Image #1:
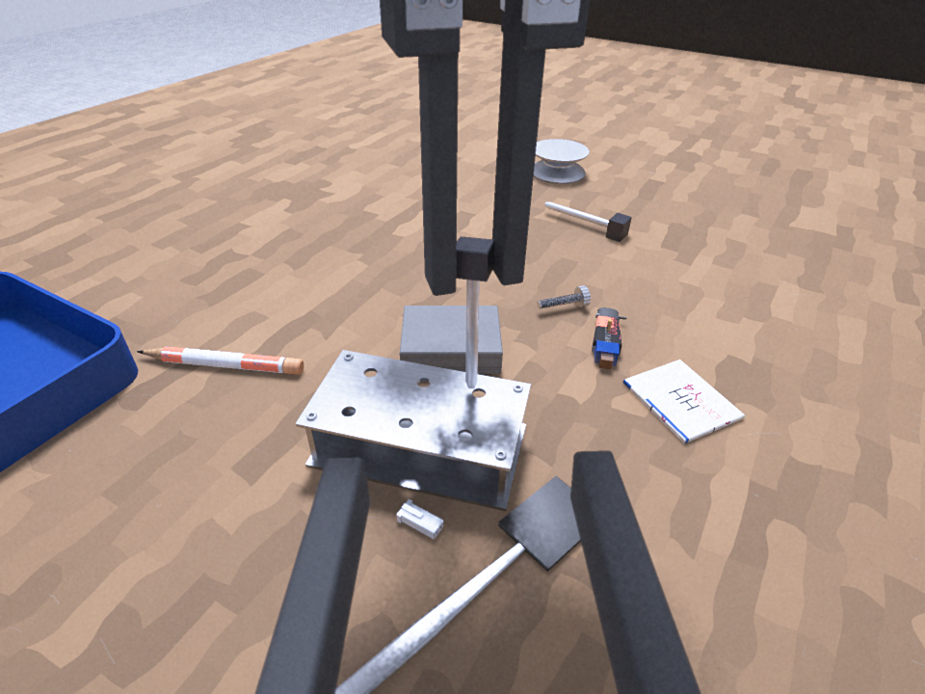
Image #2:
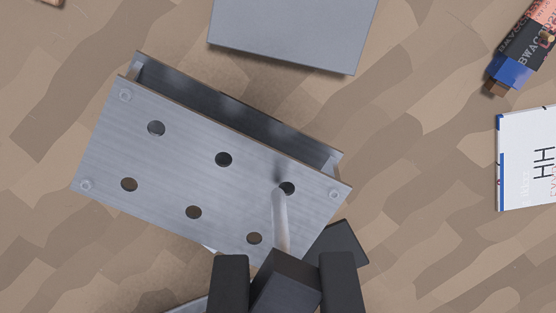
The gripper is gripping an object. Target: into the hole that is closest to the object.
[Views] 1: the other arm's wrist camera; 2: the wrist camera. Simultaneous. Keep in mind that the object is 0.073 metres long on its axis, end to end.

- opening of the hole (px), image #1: (479, 392)
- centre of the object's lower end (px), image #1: (471, 386)
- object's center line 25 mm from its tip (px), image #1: (472, 342)
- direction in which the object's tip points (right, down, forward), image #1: [0.00, 0.85, 0.53]
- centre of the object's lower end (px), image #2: (277, 191)
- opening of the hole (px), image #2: (286, 188)
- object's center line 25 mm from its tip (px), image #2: (279, 220)
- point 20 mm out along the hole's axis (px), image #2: (287, 217)
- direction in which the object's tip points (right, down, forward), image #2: [-0.03, -0.35, 0.94]
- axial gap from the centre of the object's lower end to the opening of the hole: 3.8 mm
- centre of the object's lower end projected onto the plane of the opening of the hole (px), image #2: (277, 186)
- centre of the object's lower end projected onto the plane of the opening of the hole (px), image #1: (471, 392)
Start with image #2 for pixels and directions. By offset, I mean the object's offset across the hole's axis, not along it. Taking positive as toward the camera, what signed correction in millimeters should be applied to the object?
-1.3 mm
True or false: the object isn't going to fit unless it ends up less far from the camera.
False
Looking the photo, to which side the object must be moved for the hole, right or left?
Right
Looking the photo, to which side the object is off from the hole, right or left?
Left
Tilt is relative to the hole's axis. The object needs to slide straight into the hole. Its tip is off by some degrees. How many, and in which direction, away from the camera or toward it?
8 degrees, away from the camera.
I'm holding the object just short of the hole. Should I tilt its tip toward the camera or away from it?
Toward the camera.
